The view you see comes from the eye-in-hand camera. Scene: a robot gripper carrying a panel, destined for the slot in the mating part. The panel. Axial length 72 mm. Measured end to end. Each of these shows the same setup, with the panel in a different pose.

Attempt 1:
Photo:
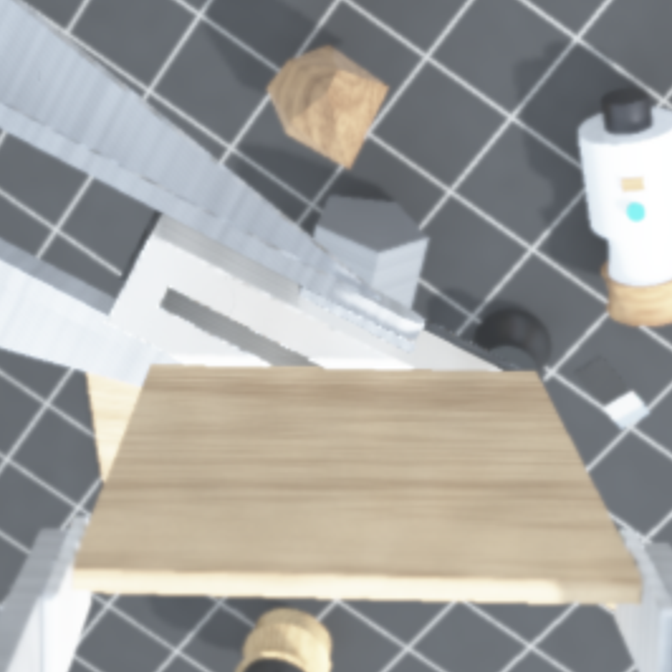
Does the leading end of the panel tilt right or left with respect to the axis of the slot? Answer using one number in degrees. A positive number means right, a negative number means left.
0
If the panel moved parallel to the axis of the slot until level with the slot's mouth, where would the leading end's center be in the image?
(342, 369)

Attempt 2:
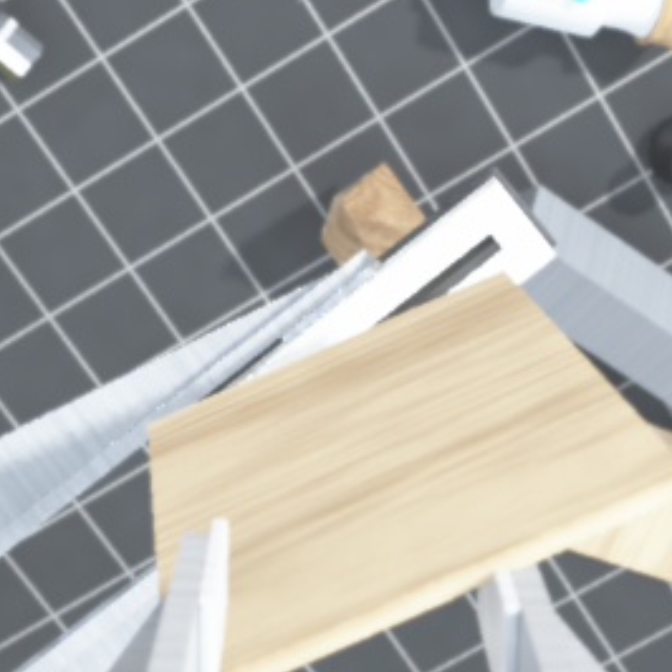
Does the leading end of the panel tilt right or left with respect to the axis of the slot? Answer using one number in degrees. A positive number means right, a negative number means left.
-14
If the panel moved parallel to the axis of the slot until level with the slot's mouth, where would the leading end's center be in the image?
(344, 329)

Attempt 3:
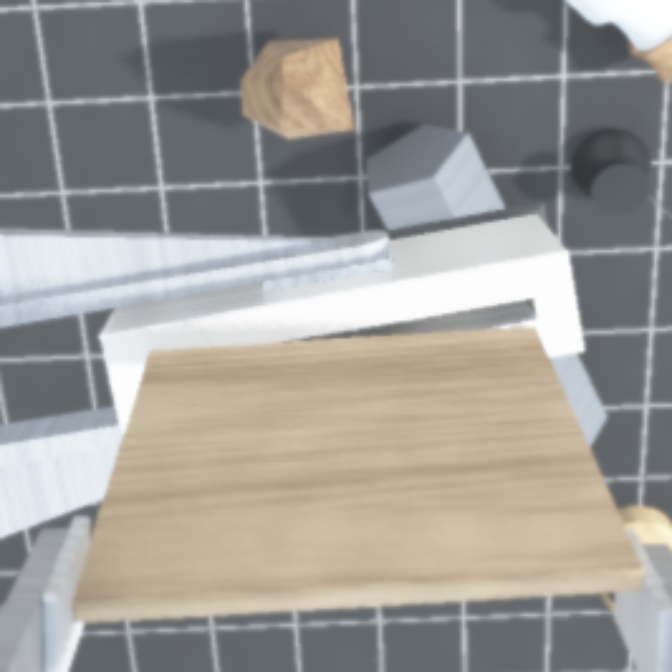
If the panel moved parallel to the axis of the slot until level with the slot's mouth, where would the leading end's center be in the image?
(342, 345)

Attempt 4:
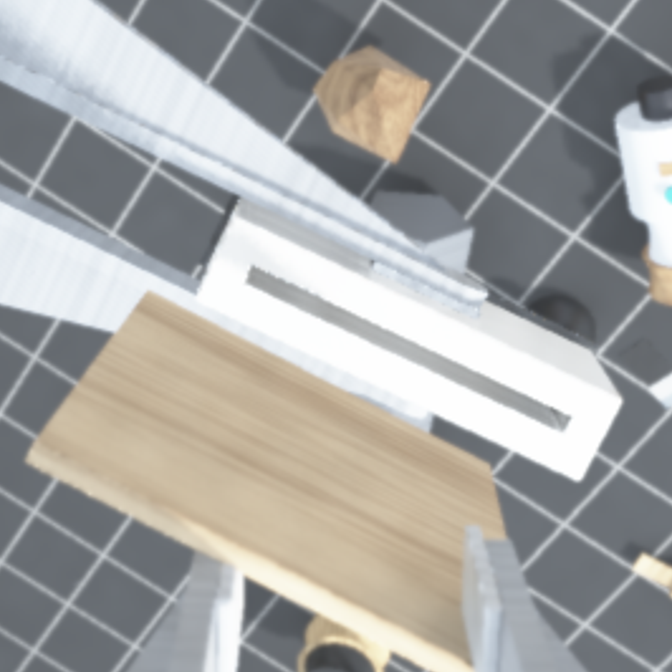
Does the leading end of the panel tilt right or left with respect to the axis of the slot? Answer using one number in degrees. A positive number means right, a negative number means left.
2
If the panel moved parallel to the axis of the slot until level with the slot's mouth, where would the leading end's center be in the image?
(316, 345)
